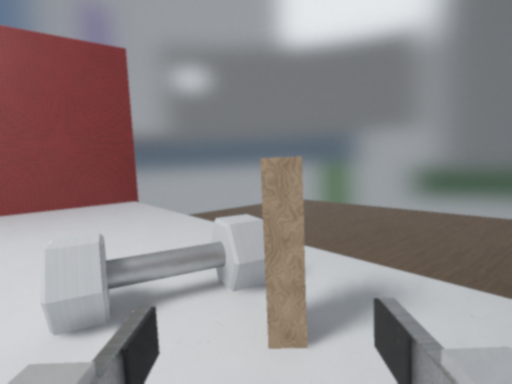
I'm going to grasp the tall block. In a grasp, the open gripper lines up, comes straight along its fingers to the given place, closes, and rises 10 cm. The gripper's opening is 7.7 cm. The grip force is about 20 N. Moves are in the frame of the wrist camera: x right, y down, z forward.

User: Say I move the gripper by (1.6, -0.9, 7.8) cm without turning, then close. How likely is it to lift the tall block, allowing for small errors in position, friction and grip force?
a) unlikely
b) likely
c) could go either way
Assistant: c

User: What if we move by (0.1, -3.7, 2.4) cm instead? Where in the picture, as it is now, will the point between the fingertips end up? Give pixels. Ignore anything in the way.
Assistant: (266, 217)

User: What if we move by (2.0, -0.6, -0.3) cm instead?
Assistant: (322, 312)

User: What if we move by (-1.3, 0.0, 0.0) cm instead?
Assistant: (229, 325)
